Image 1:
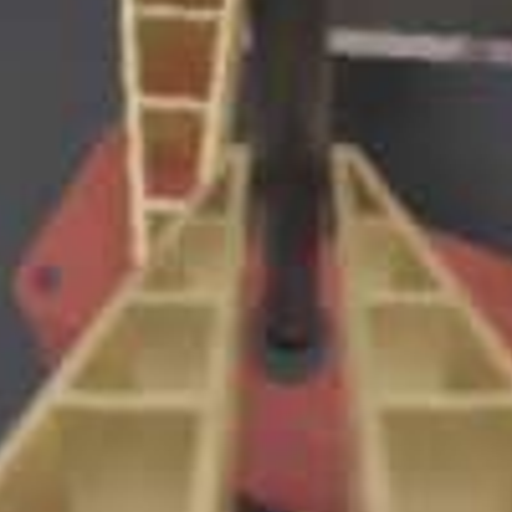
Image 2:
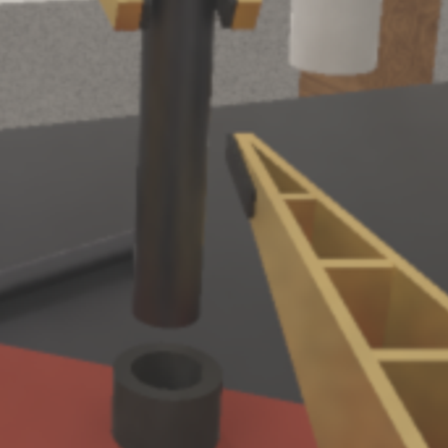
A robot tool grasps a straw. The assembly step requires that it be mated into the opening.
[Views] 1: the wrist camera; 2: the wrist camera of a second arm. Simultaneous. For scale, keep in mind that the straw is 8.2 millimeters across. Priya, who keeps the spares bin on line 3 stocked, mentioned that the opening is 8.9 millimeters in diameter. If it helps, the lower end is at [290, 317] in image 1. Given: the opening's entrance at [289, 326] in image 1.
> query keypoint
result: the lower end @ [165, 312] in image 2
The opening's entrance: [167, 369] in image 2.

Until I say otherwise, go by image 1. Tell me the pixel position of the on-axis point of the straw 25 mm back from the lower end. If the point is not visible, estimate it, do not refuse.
[290, 239]

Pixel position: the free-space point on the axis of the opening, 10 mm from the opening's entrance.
[289, 299]

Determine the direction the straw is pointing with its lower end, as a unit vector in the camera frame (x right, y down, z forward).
[0.00, 0.57, 0.82]

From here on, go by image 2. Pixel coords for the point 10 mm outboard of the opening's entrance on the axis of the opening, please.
[170, 294]

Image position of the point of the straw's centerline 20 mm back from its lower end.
[172, 155]

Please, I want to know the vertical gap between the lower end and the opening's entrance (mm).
7

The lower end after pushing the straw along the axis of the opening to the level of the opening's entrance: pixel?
[163, 363]

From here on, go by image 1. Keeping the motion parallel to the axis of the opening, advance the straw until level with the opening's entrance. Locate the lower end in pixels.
[290, 335]

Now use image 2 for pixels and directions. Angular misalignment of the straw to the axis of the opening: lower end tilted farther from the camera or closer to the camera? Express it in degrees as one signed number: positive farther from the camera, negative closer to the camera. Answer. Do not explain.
0

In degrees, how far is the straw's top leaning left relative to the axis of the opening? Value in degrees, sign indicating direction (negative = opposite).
0

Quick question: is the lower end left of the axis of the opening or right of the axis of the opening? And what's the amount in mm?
1 mm left

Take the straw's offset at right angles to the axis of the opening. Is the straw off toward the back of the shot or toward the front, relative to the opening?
Toward the back

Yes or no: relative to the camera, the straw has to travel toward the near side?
Yes

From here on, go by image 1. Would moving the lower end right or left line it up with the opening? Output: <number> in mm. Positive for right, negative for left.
0
